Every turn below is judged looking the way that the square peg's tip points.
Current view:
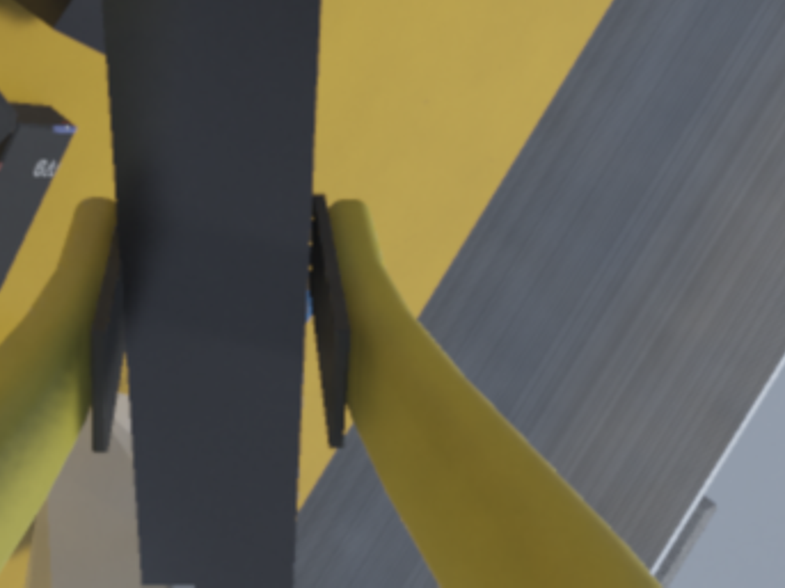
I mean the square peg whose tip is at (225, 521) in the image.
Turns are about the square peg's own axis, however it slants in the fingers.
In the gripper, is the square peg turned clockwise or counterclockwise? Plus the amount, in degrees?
clockwise, 5°
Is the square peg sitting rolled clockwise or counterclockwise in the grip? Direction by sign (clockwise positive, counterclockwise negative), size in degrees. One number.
5
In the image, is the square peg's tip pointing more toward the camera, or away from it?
away
